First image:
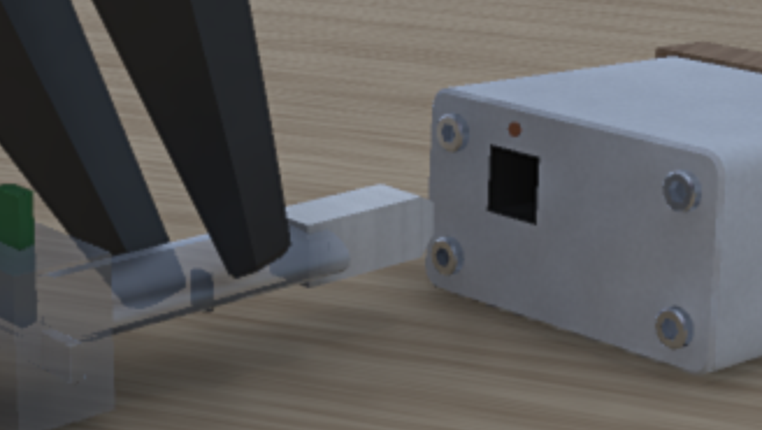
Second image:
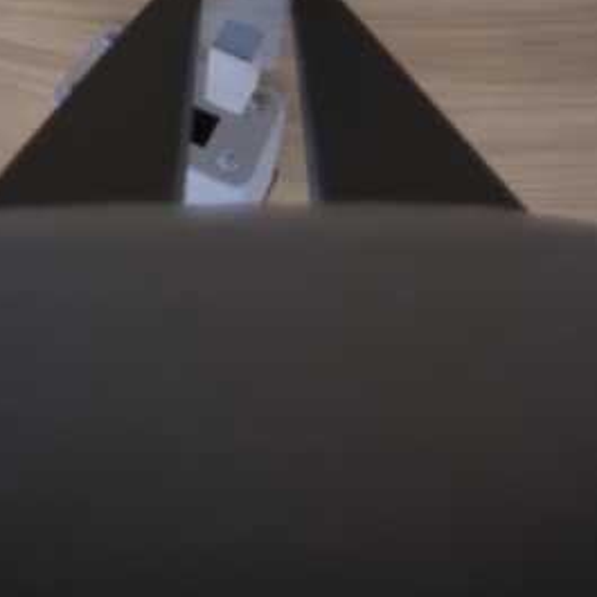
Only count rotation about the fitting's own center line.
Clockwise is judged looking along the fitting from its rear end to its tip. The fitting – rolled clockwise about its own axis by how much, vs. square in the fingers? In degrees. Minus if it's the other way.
24

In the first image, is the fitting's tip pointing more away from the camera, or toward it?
Away

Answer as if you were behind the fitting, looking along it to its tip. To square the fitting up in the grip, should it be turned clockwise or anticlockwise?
Anticlockwise

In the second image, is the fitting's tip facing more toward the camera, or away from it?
Away

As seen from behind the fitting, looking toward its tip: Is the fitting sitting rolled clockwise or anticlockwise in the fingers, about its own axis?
Clockwise
